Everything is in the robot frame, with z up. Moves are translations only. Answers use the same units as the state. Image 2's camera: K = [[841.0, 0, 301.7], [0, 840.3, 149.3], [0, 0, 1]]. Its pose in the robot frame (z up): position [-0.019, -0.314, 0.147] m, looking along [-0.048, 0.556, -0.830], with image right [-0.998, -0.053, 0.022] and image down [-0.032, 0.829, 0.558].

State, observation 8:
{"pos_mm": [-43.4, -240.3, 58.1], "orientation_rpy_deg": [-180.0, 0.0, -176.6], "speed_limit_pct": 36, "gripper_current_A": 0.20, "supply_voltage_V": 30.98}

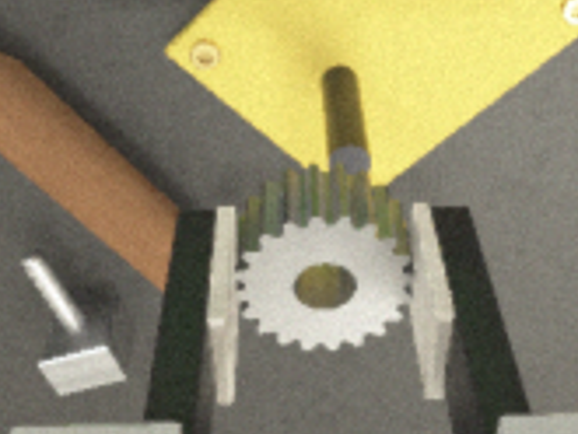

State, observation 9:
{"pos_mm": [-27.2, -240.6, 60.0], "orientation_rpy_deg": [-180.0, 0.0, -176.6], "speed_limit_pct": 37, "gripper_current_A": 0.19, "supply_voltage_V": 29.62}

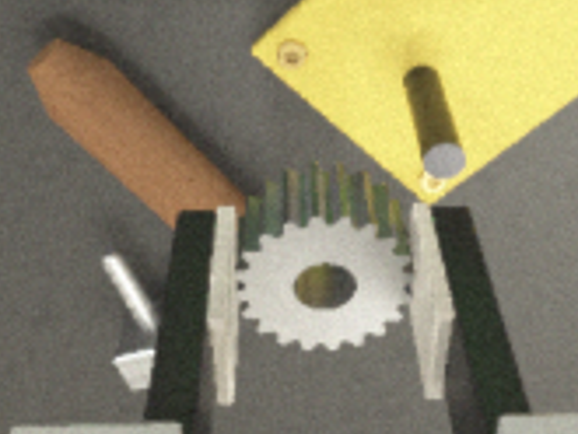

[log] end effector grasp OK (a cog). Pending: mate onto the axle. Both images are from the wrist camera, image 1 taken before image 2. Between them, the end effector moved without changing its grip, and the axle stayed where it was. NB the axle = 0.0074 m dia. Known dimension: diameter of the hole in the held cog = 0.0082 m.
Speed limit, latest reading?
37%
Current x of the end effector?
-27.2
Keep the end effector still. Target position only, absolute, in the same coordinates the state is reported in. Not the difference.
[-27.2, -240.6, 60.0]
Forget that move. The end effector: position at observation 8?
[-43.4, -240.3, 58.1]
